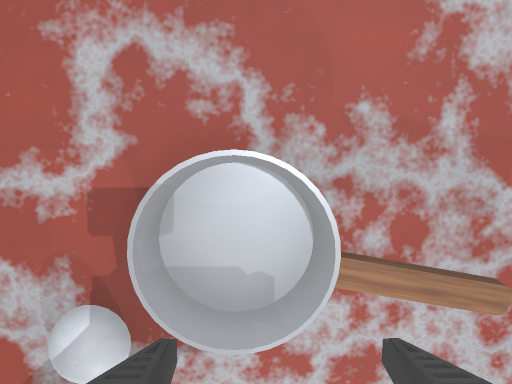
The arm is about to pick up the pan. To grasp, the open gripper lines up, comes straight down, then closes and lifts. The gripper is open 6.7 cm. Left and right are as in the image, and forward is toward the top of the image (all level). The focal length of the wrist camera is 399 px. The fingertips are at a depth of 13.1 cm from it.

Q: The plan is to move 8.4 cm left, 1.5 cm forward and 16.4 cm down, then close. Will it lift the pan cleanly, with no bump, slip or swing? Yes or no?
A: No

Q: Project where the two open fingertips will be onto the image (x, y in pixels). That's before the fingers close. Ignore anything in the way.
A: [101, 204] and [193, 205]
